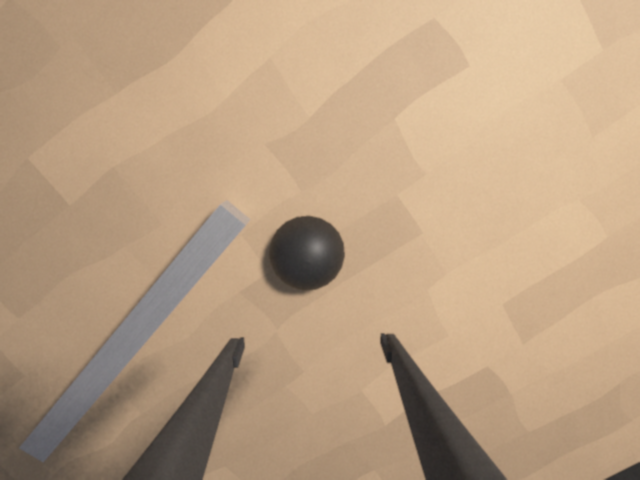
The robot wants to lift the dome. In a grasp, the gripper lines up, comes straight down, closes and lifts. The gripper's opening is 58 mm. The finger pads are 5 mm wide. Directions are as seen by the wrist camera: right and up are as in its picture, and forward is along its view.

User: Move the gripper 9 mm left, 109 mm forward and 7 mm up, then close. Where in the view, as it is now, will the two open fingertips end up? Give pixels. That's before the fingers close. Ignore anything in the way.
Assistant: [263, 290] and [343, 288]

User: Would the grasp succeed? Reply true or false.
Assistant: false

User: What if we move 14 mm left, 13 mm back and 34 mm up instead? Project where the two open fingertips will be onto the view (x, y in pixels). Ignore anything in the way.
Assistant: [203, 264] and [350, 260]

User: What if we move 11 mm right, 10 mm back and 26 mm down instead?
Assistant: [267, 414] and [411, 410]

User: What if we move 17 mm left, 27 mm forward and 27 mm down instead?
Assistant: [223, 380] and [338, 377]

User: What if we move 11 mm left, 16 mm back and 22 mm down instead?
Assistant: [206, 412] and [357, 407]

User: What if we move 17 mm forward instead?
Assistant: [252, 331] and [374, 328]

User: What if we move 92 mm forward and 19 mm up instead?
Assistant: [272, 276] and [357, 273]

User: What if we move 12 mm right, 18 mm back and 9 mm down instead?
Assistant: [265, 377] and [418, 373]

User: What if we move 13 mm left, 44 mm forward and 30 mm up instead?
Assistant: [237, 265] and [343, 262]
